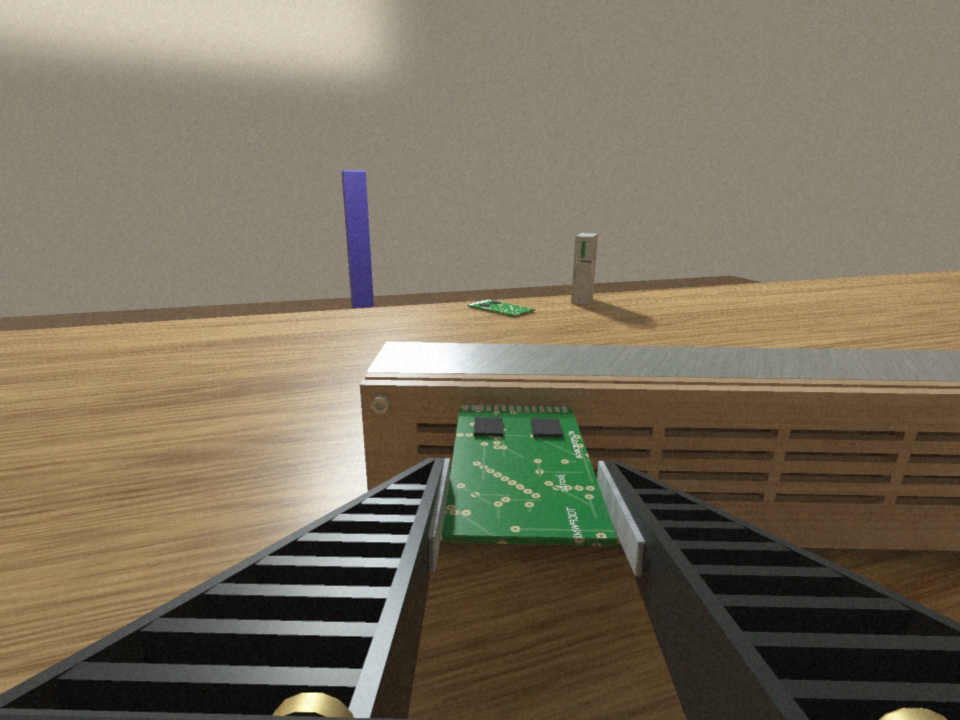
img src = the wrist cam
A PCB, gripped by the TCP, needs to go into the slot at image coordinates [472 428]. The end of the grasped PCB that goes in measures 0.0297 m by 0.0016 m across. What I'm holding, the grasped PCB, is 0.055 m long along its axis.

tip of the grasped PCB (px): (515, 407)
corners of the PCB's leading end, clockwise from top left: (460, 404), (570, 406), (570, 411), (460, 409)
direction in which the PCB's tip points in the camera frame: [0.02, -0.33, 0.94]
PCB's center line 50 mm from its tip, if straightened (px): (527, 524)
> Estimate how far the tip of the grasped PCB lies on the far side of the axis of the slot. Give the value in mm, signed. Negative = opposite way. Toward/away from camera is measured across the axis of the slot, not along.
-6.9
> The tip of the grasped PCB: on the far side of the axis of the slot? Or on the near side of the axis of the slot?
near side
